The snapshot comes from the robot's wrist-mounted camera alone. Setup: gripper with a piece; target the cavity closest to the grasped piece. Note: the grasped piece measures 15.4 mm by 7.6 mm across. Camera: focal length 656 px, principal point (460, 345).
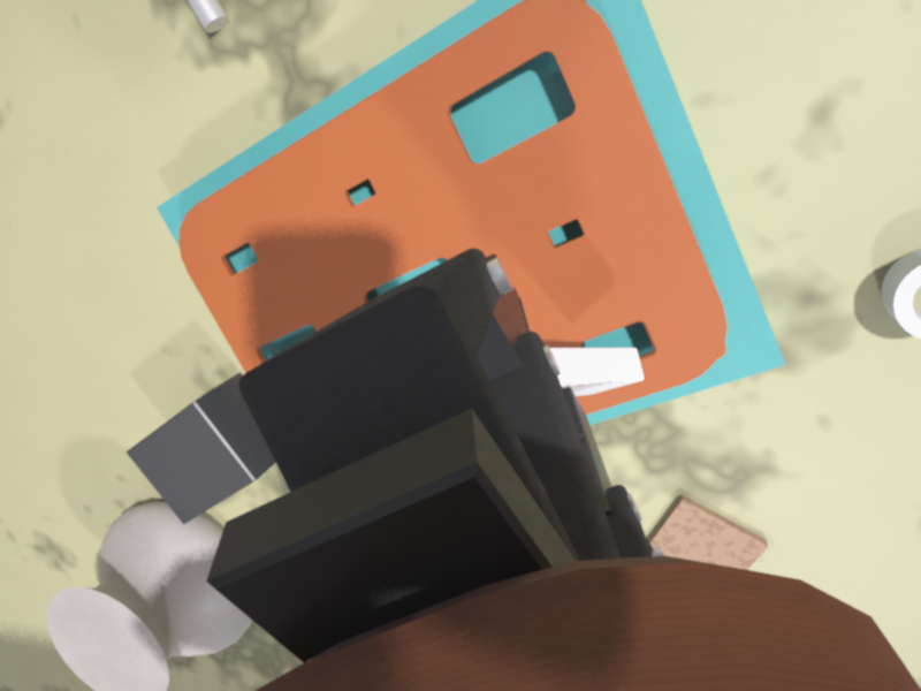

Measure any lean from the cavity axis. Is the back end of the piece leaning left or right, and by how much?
Left, 30°
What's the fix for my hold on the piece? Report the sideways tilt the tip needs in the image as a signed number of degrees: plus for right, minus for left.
-30°
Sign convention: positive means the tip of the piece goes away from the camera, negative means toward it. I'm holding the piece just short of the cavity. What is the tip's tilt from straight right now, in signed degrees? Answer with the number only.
13
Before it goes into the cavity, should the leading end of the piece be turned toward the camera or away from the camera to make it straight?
toward
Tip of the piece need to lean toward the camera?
Yes
